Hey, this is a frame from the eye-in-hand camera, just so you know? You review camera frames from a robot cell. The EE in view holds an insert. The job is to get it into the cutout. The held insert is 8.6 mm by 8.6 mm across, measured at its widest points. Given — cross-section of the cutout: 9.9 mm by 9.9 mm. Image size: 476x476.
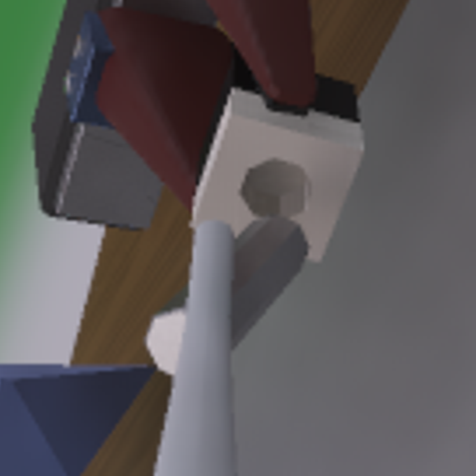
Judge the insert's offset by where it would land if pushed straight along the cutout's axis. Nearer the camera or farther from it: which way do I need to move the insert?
Nearer the camera.
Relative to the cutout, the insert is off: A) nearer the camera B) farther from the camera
B
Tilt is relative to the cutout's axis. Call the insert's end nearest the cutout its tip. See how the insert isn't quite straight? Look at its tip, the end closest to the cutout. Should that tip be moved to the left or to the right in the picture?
Left
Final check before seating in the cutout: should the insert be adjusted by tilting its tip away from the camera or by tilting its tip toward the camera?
It should be adjusted by tilting its tip 11.4° toward the camera.
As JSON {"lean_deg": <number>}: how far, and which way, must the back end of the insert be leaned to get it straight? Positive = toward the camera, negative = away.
{"lean_deg": -11.4}
